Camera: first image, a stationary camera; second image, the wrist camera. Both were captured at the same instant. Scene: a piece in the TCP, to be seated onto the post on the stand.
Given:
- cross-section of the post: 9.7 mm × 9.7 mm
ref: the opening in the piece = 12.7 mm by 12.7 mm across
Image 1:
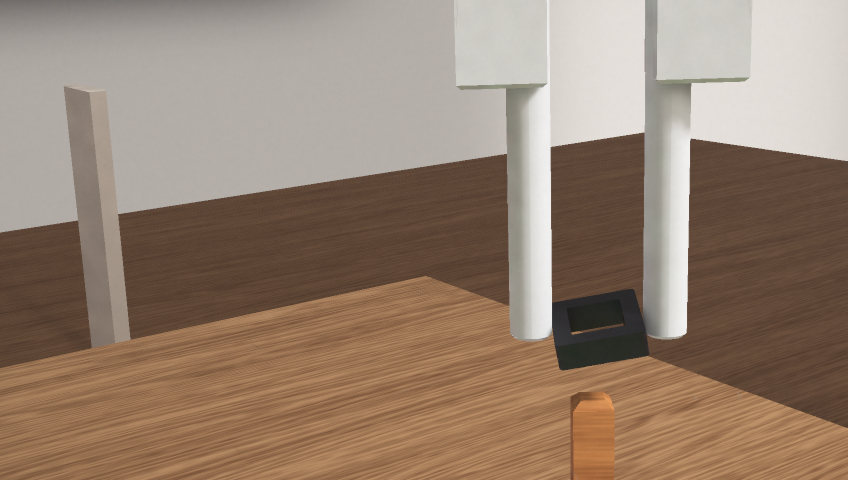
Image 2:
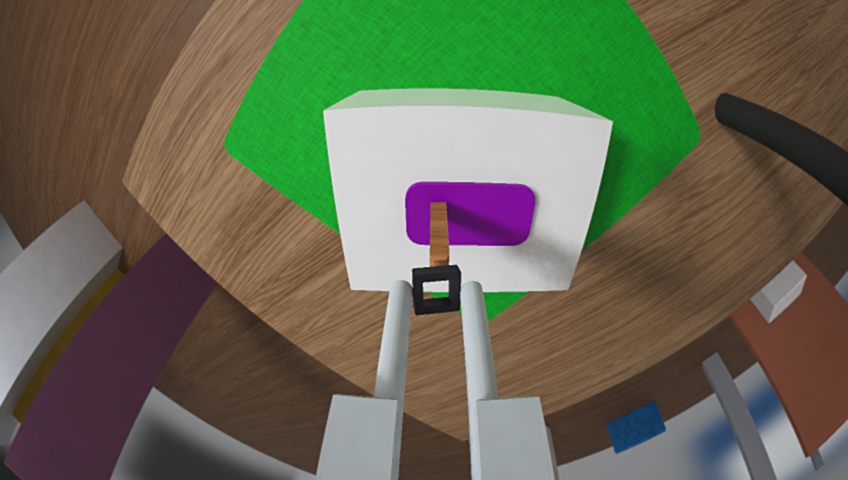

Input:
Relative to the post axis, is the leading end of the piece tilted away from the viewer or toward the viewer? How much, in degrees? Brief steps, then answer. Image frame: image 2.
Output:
Leading end at (435, 286)
10 mm back along its center line: (439, 297)
If it were straight, that would be at (435, 301)
The difference has a component of 3.2 px toward the viewer
At about 1.65 px/mm, that's 3.2 / 1.65 = 1.9 mm
Its rear end leans asin(1.9 / 10) = 11° that way, so its leading end points away from the viewer
Answer: away, 11°
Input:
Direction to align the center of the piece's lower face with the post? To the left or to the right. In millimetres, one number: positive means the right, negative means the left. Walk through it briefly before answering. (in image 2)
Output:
Leading end at (435, 286), post at (439, 264)
Gap along the axis ≈ 12.9 mm
Pushed straight on, it lands at (435, 268)
Its miss has a component of 4.4 px to the left
Scale that way ≈ 2.05 px/mm
Offset = 4.4 / 2.05 = 2.1 mm
Answer: 2.1
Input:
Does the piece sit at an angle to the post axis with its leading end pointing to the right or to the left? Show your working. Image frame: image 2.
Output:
Leading end at (435, 286)
10 mm back along its center line: (439, 297)
If it were straight, that would be at (435, 301)
The difference has a component of 4.1 px to the right
At about 2.32 px/mm, that's 4.1 / 2.32 = 1.8 mm
Its rear end leans asin(1.8 / 10) = 10° that way, so its leading end points to the left
Answer: left
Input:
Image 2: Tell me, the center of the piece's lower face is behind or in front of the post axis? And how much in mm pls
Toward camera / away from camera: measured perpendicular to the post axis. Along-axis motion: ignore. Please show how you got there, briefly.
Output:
Image 2: leading end at (435, 286), post at (439, 264)
Image 1: leading end at (599, 341), post at (592, 396)
Let g be the gap along the axis, d the offset away from image 2's camera, and s the offset to the right in image 2
s ≈ -2.2 mm
In image 2 it looks 9.9 mm out along the axis: 0.62 g + 0.79 d + 0.01 s = 9.9
In image 1 it looks 13.0 mm out along the axis: 0.93 g + 0.36 d - 0.04 s = 13.0
Solving: g = 13.0 mm, d = 2.4 mm
Answer: behind, 2.4 mm
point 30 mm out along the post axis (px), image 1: (592, 275)
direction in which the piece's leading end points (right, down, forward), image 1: [0.22, 0.88, 0.41]
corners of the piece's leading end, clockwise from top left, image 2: (411, 267), (457, 264), (456, 302), (413, 307)
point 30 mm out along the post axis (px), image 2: (440, 309)
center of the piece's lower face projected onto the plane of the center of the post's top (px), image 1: (599, 392)
